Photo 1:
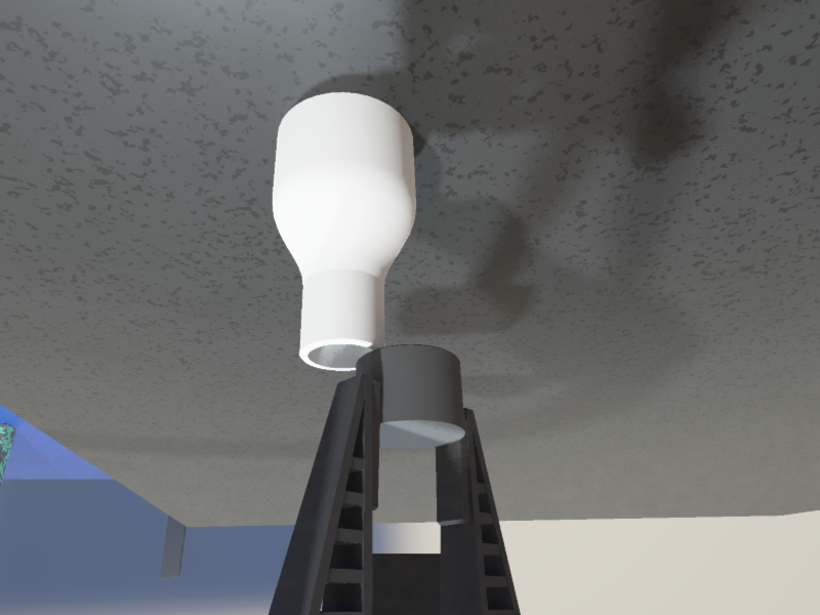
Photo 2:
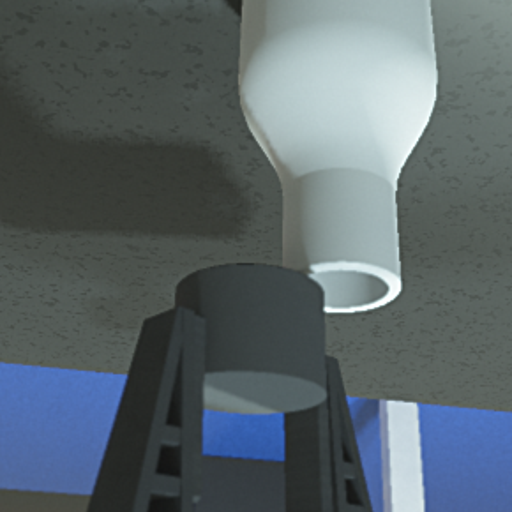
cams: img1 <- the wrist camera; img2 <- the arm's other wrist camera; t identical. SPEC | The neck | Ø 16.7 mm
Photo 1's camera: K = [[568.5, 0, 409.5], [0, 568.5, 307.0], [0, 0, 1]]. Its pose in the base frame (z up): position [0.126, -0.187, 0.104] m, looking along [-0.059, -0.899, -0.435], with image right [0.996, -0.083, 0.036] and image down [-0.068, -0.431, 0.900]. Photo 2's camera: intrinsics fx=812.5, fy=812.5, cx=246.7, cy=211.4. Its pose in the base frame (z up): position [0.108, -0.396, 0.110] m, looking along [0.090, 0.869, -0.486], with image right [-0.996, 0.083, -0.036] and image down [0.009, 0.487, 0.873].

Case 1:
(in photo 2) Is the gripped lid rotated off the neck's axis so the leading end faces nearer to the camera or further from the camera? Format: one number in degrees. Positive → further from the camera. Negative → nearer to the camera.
-1.5

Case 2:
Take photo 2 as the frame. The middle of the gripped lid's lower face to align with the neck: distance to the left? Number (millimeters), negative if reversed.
-13

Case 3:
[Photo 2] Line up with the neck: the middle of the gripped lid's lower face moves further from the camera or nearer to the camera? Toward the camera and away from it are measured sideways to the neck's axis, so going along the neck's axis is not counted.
further

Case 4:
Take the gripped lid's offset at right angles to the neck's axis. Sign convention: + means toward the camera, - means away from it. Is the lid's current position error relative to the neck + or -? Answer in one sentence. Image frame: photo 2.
The error is +.
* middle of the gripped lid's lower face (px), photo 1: (408, 364)
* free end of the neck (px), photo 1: (342, 356)
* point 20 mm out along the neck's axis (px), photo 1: (341, 460)
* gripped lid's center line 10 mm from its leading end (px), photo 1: (409, 413)
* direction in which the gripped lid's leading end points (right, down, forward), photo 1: [-0.03, -0.89, 0.46]
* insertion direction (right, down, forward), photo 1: [-0.04, -0.90, 0.43]
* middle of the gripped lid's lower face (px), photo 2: (250, 292)
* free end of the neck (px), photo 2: (340, 290)
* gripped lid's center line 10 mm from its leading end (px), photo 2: (248, 363)
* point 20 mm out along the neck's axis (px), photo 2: (344, 433)
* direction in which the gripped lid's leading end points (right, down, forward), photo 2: [0.03, -0.89, 0.46]
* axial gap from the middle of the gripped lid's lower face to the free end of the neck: 1 mm
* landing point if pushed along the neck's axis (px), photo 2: (250, 282)
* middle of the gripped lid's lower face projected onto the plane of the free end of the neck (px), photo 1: (407, 357)

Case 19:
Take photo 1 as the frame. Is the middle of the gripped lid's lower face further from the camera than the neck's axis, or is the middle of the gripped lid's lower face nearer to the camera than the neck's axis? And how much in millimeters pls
further, 1 mm

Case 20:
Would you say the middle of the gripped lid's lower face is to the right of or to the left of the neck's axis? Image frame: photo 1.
right
